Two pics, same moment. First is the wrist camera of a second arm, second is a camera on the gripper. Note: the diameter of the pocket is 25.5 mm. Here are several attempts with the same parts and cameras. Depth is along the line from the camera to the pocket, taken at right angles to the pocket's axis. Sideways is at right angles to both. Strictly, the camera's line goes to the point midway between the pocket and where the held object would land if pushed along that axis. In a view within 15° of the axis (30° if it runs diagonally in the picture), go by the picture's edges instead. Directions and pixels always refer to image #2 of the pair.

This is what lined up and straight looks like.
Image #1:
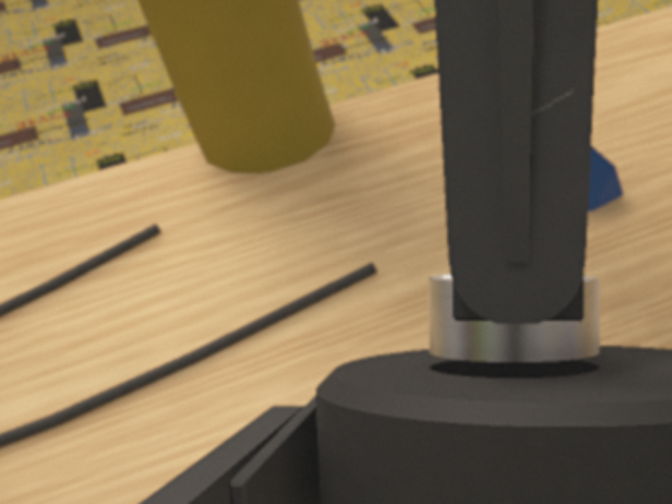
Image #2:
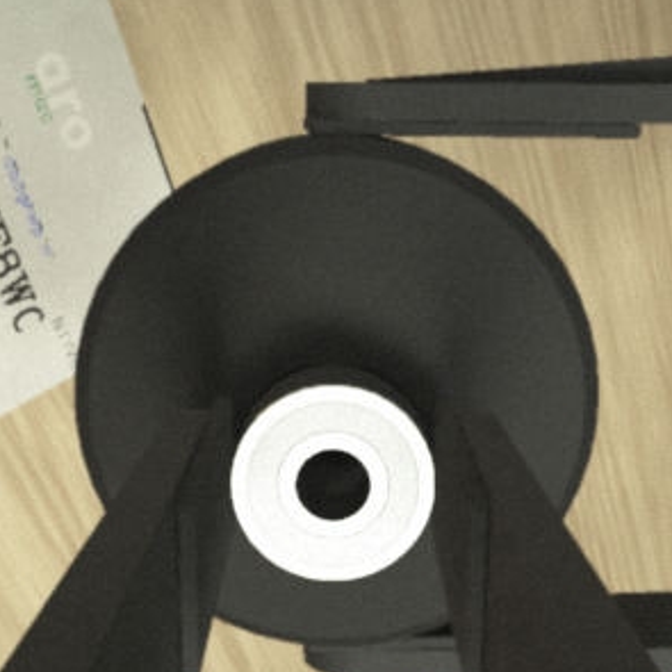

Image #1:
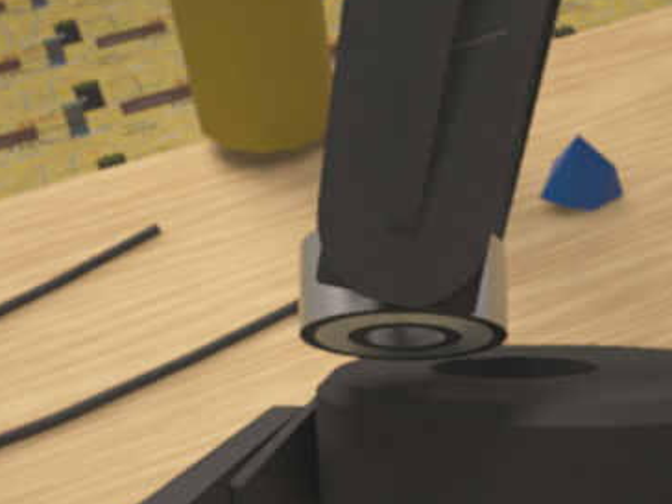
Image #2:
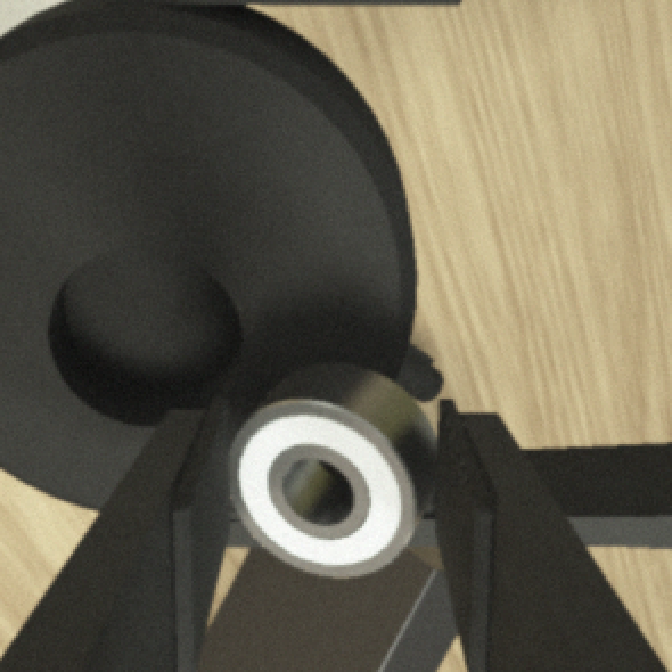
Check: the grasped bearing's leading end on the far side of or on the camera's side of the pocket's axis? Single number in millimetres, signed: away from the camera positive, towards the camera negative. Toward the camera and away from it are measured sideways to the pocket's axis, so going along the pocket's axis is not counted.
8
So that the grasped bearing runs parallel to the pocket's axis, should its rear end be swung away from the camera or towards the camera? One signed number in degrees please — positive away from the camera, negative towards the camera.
-5.6
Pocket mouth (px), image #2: (146, 340)
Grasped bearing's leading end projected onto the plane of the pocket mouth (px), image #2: (347, 426)
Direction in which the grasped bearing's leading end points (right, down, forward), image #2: [0.34, -0.46, 0.82]

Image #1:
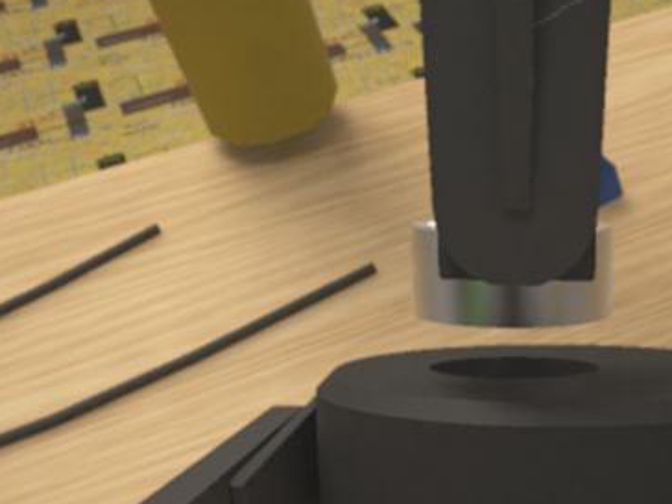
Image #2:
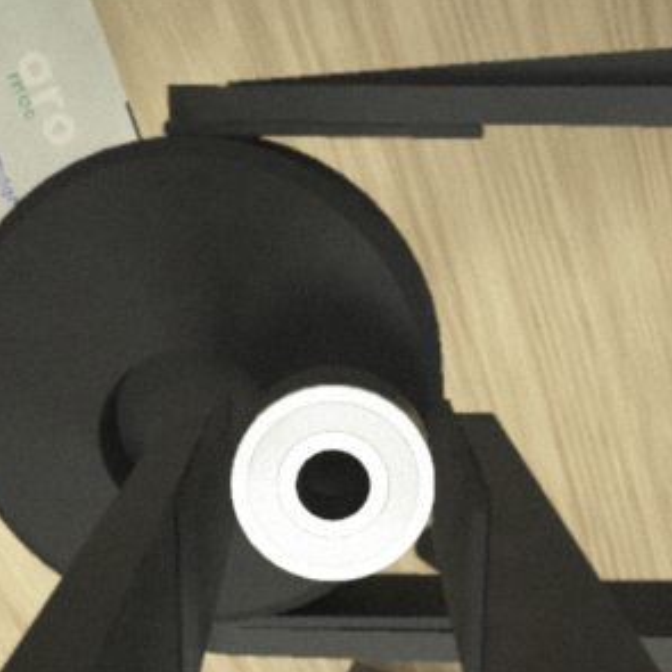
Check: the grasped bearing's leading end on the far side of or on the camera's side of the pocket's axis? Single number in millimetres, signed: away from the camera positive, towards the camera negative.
-9
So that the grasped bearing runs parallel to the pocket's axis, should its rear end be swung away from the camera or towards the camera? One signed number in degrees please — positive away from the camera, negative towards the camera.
2.0
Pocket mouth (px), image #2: (188, 439)
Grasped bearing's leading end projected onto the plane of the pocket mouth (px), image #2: (338, 440)
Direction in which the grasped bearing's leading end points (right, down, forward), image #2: [-0.01, -0.27, 0.96]

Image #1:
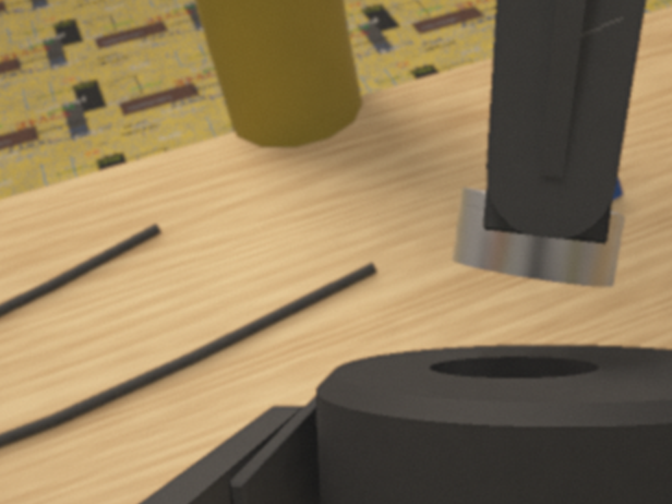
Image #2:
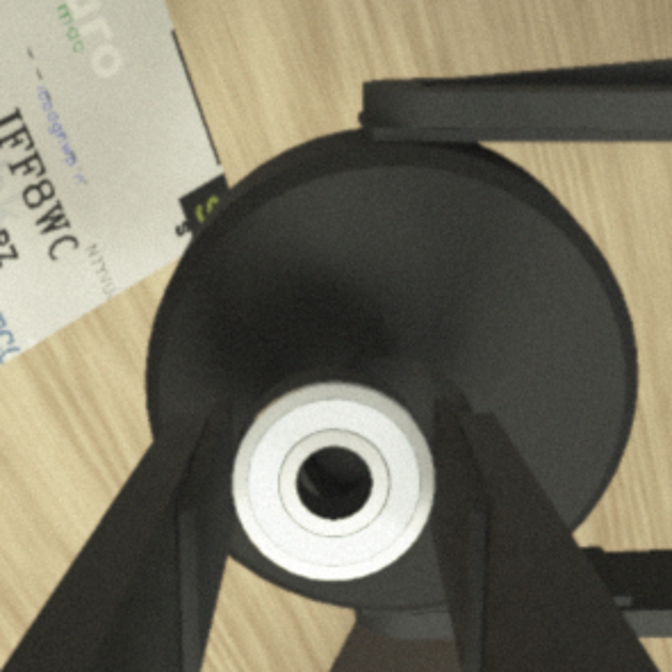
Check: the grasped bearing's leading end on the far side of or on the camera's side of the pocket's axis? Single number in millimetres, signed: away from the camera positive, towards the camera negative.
-3
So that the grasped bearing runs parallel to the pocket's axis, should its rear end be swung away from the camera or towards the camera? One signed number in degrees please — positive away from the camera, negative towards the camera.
8.7
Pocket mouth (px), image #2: (388, 442)
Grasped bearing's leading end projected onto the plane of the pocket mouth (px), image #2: (331, 424)
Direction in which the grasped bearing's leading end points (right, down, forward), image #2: [-0.04, -0.23, 0.97]

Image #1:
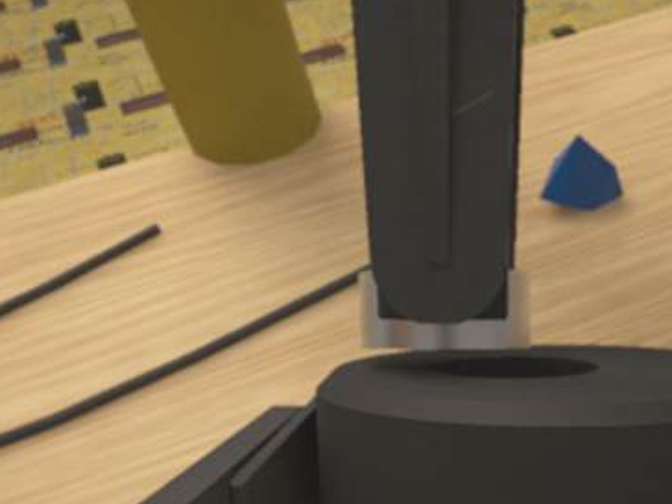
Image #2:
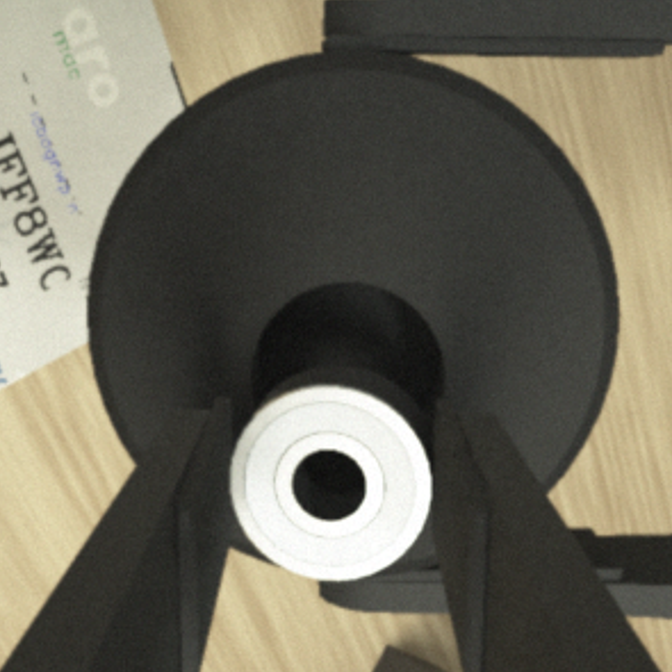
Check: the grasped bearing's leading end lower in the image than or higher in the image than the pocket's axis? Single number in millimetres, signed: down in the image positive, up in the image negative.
10
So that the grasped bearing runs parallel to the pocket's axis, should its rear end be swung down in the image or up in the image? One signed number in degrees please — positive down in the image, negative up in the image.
-0.5
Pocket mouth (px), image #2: (347, 379)
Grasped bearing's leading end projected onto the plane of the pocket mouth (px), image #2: (340, 453)
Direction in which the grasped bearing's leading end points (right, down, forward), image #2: [0.11, -0.28, 0.95]
